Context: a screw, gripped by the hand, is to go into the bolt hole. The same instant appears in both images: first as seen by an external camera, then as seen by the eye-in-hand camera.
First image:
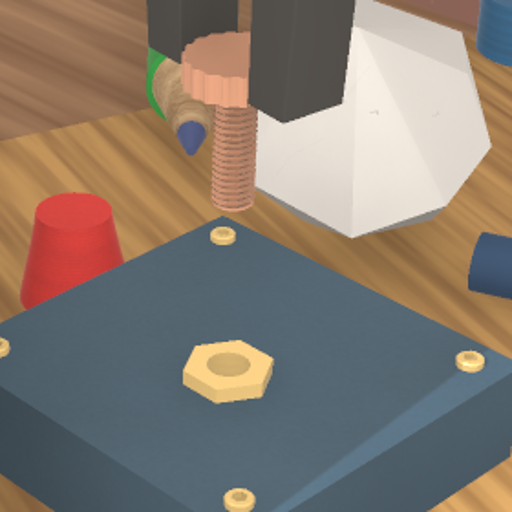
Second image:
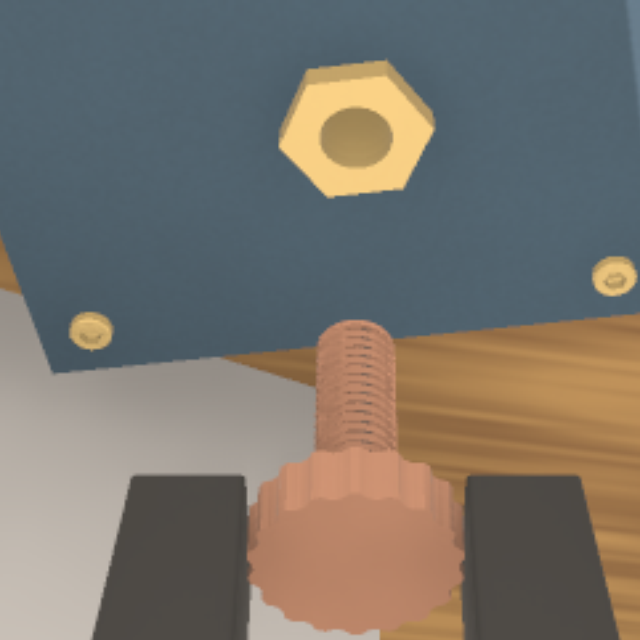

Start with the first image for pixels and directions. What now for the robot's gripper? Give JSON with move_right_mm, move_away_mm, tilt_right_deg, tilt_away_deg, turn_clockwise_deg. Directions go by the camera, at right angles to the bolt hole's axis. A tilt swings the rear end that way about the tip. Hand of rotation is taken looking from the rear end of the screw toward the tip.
{"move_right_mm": 0.1, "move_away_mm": 0.0, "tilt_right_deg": 0, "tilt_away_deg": 0, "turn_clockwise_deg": 0}
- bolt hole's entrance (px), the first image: (228, 364)
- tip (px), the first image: (232, 201)
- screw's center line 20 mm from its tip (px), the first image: (237, 65)
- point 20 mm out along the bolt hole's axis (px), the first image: (232, 244)
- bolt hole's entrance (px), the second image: (356, 138)
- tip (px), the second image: (355, 347)
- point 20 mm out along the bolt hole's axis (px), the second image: (356, 288)
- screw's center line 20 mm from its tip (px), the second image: (355, 549)
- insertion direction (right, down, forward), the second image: [0.00, -0.73, 0.69]
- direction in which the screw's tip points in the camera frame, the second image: [0.00, -0.73, 0.69]
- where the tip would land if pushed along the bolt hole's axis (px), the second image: (355, 139)
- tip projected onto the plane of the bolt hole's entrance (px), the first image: (227, 364)
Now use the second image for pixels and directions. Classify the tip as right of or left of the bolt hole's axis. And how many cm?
0.00 cm
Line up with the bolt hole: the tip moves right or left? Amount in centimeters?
0.00 cm
